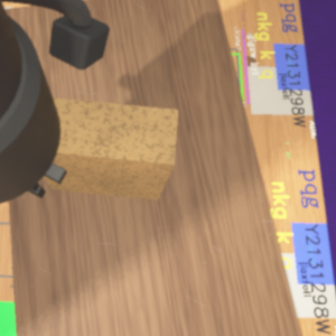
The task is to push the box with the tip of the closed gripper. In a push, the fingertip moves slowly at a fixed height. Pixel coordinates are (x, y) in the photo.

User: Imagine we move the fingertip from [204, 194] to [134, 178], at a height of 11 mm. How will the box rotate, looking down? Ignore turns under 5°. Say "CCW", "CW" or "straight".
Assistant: straight
